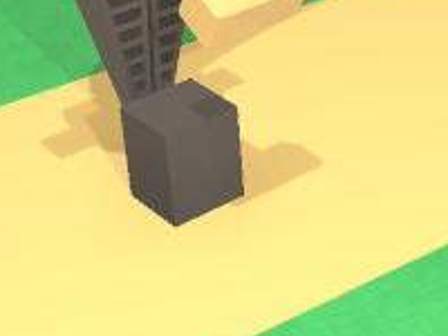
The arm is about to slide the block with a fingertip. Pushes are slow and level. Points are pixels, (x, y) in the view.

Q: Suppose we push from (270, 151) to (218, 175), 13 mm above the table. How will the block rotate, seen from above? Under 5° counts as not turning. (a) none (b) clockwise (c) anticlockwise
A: b
